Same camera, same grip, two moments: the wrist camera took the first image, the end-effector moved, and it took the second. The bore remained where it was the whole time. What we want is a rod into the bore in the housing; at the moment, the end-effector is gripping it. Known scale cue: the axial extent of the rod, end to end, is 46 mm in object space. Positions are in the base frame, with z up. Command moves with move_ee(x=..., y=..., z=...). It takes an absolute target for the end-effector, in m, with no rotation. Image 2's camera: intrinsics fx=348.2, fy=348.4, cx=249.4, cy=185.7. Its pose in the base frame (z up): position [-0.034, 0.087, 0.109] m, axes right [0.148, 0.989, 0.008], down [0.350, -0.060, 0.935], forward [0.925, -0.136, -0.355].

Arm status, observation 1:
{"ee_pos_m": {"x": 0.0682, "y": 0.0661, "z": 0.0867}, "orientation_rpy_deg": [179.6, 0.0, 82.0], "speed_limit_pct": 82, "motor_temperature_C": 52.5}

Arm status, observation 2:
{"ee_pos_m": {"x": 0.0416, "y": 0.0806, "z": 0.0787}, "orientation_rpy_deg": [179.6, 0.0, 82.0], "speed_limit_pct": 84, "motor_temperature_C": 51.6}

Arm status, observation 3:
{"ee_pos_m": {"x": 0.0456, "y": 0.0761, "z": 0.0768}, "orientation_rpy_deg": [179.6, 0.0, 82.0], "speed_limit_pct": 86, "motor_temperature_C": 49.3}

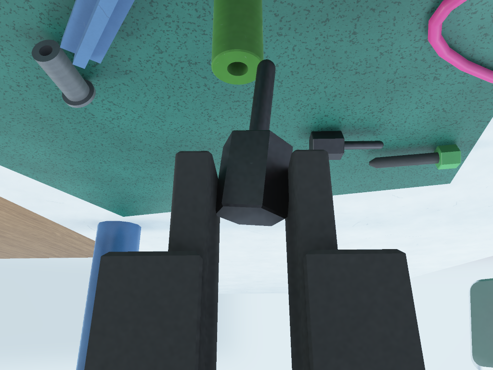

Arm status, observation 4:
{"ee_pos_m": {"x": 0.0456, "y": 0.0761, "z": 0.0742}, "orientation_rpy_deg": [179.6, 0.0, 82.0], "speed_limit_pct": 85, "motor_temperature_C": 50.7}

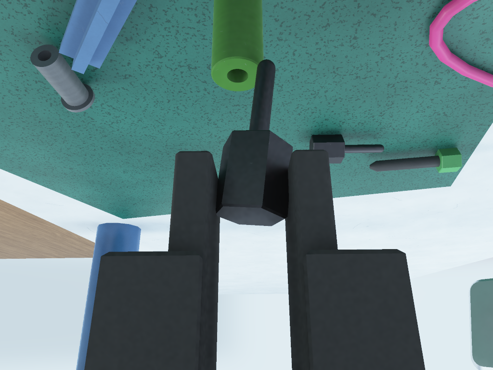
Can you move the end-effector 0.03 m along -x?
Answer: move_ee(x=0.0156, y=0.0761, z=0.0742)
